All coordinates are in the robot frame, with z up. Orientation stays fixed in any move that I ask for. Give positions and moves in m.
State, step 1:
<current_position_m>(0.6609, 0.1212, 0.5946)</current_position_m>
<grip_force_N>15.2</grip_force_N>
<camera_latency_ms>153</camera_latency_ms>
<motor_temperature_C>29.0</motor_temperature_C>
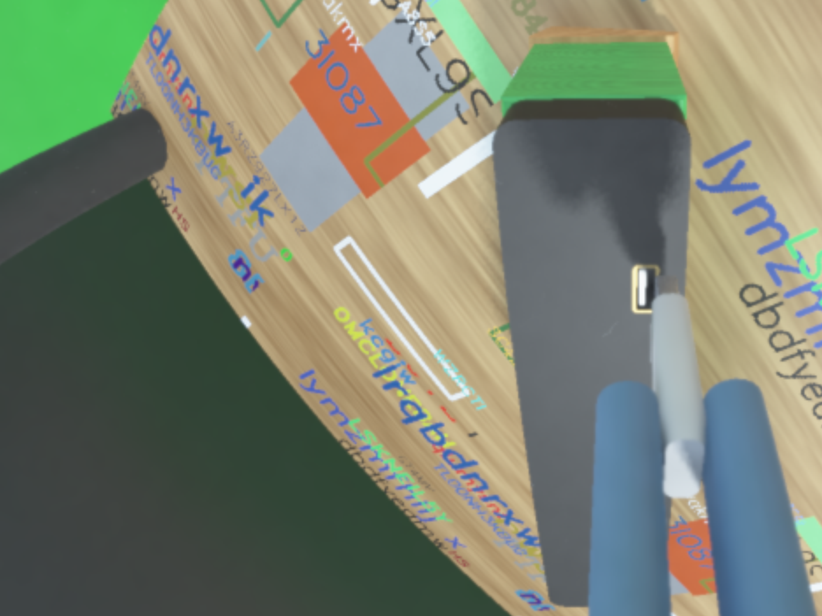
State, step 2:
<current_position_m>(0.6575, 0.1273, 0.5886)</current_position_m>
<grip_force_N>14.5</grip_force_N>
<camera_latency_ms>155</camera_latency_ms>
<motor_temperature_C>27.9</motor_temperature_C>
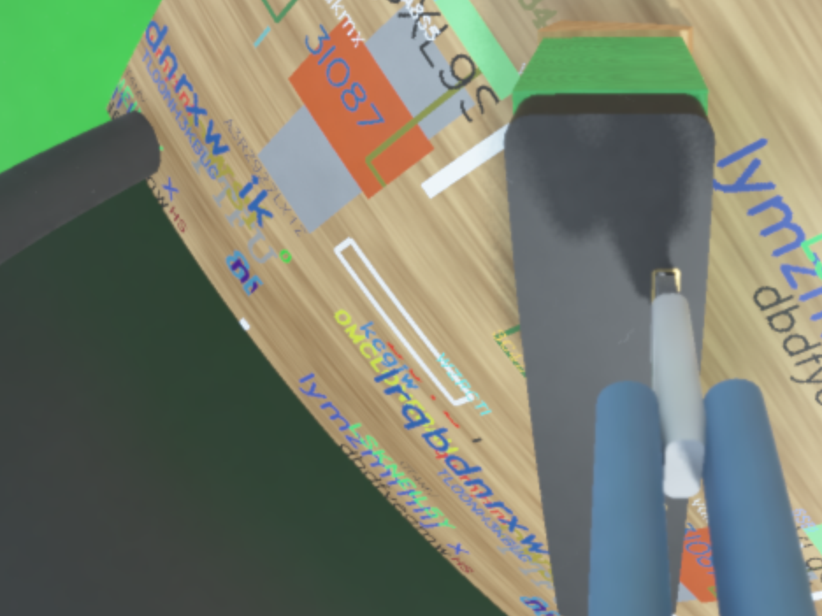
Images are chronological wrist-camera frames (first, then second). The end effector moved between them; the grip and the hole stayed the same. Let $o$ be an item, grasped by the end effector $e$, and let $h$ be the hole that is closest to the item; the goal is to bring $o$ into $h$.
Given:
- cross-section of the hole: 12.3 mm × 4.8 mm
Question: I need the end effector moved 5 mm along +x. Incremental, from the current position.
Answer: (0.0050, 0.0000, 0.0000)
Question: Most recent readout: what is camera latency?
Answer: 155 ms
